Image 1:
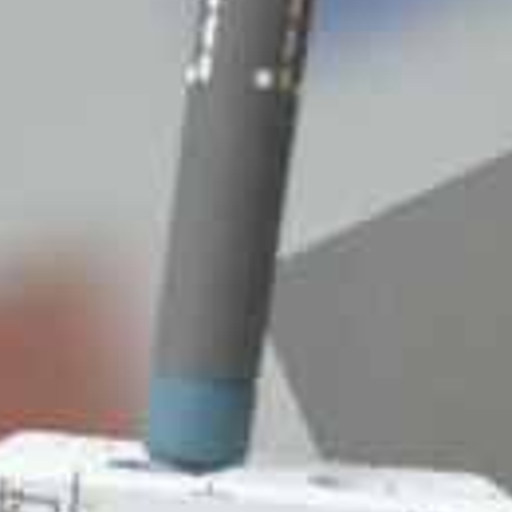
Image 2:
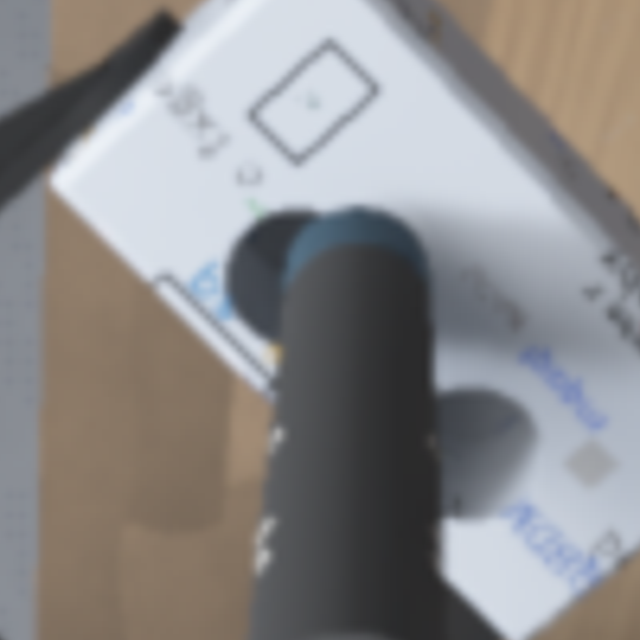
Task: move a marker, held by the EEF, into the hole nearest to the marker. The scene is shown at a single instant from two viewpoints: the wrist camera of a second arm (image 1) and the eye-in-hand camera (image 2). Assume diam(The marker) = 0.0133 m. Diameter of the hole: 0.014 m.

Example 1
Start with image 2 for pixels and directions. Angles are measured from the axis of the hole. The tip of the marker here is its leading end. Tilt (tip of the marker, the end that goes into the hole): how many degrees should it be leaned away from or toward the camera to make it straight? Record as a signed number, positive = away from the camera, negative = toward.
2.7°
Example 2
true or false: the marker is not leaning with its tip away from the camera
true
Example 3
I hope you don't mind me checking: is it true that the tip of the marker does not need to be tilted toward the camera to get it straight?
Yes
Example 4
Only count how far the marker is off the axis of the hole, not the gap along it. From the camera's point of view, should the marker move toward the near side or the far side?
Toward the far side.
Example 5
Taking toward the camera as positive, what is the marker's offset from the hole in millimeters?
2 mm
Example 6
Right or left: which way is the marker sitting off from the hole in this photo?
right
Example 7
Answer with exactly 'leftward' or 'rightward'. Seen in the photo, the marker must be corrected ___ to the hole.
leftward
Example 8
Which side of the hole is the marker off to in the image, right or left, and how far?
Right, 5 mm
